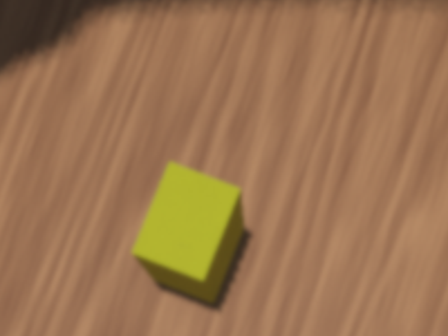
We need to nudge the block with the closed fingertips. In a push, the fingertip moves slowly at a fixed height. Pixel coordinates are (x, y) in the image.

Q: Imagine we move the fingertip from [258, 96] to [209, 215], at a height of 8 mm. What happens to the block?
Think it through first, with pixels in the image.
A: In the image, it goes mostly down.
The center of mass is at [193, 238]. Projected to the push's height, it's at [196, 247].
The push's line passes through the center of mass.
Pushing down, through the center of mass, slides it with almost no turn.
Answer: It slides along with almost no turn.
